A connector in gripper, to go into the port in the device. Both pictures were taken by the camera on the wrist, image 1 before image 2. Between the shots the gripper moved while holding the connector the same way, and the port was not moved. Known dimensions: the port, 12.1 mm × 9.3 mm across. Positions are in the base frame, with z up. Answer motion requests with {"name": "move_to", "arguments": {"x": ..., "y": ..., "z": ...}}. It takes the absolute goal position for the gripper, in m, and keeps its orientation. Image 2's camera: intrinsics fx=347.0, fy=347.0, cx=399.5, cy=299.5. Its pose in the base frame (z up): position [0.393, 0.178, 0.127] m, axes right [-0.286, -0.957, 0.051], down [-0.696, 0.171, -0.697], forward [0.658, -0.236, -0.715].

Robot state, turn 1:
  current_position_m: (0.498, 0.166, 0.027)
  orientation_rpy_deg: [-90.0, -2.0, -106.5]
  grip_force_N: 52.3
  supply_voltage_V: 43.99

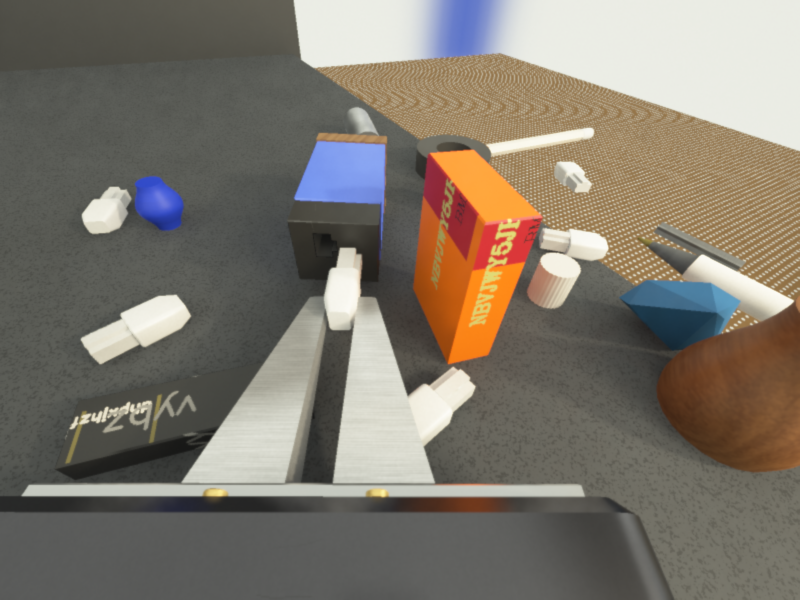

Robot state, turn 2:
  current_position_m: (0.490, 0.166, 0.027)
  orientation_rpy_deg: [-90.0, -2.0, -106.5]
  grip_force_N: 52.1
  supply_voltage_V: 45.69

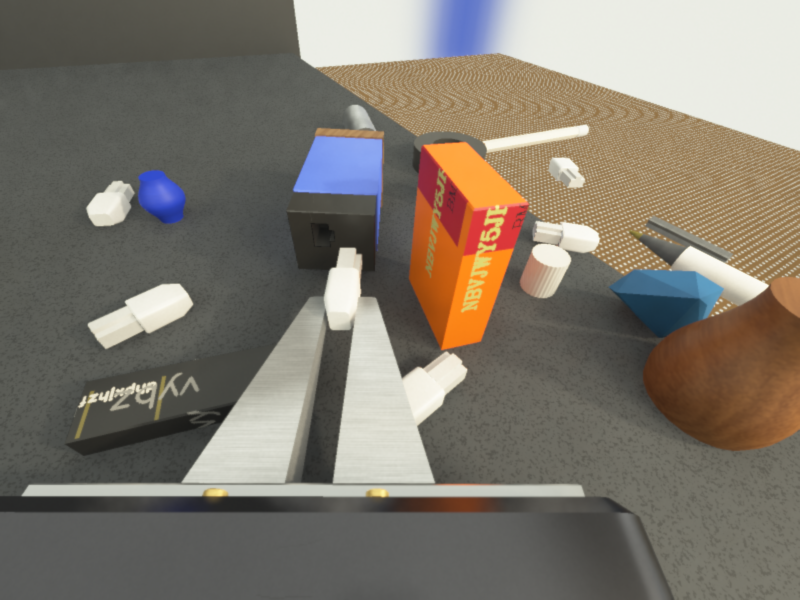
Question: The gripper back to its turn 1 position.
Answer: {"name": "move_to", "arguments": {"x": 0.498, "y": 0.166, "z": 0.027}}

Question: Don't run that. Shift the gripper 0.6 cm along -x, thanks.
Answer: {"name": "move_to", "arguments": {"x": 0.484, "y": 0.166, "z": 0.027}}

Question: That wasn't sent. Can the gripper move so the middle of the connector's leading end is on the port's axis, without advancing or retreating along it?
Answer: {"name": "move_to", "arguments": {"x": 0.494, "y": 0.179, "z": 0.031}}
